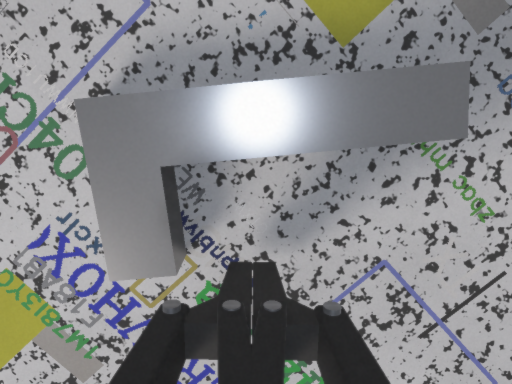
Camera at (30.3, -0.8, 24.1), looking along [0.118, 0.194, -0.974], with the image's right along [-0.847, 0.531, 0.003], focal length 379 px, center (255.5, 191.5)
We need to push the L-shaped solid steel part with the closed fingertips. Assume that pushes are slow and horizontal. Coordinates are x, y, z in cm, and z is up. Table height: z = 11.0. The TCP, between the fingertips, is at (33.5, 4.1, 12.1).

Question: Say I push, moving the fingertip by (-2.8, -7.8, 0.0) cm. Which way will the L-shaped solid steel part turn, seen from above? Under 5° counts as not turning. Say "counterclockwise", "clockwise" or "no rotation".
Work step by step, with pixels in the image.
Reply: The push goes from (252, 275) to (192, 23).
In the image, it goes mostly up.
The center of mass is at (239, 142).
The push's line passes left of the center of mass.
Pushing up, left of the center of mass, turns it clockwise.
Answer: clockwise
